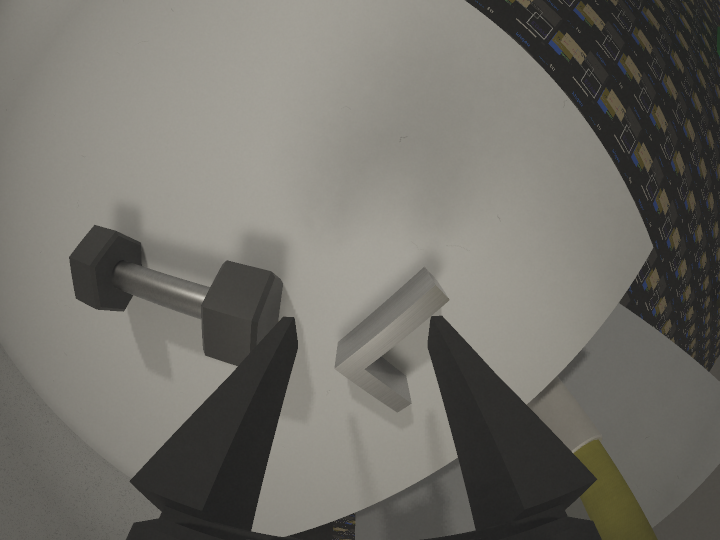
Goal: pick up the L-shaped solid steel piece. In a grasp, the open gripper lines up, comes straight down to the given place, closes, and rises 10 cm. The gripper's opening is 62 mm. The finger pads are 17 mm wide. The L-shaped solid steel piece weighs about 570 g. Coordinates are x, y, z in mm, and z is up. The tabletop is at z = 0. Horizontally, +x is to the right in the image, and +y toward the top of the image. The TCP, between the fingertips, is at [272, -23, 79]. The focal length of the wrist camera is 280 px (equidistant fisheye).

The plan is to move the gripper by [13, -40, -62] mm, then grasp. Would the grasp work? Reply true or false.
true

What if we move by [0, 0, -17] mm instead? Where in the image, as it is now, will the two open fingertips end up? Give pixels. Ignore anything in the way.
[303, 313] and [421, 313]

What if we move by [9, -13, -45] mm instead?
[327, 311] and [425, 310]
